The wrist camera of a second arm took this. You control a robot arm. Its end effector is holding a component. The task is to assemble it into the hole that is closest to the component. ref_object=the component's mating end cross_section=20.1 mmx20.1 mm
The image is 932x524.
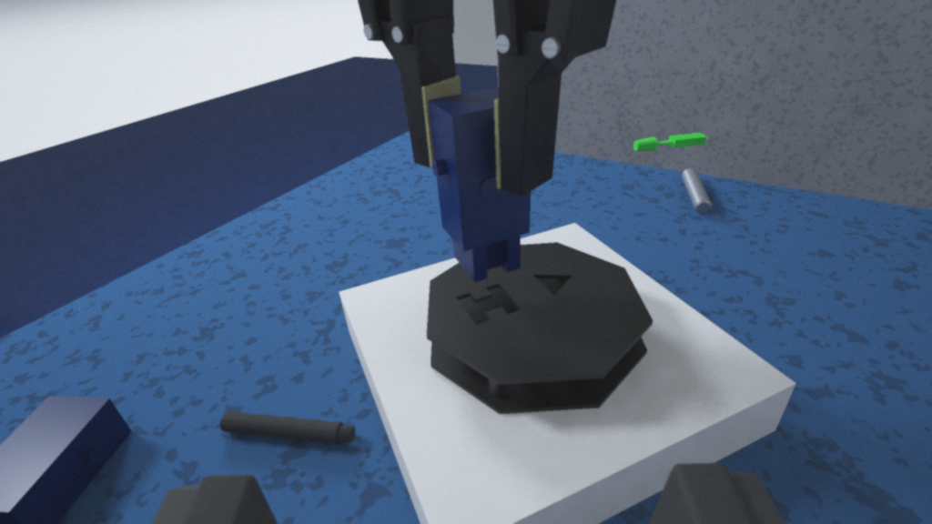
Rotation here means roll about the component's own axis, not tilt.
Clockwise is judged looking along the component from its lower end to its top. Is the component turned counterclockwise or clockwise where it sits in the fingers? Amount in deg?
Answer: Counterclockwise, 24 degrees
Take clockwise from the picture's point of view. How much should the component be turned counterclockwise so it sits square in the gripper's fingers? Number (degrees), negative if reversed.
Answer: 24
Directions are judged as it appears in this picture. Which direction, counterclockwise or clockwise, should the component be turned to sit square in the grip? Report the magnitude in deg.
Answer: Counterclockwise, 24 degrees
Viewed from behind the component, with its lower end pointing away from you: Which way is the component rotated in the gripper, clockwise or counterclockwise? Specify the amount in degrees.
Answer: Clockwise, 24 degrees
